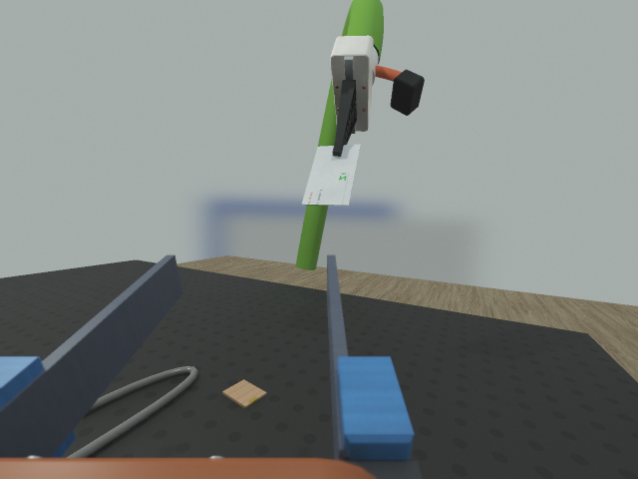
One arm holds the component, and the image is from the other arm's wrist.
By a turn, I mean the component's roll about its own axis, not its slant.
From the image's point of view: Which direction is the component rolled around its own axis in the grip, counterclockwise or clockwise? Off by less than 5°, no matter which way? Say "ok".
Counterclockwise
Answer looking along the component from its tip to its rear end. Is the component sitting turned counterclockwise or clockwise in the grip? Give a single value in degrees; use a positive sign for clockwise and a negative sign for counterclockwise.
-9
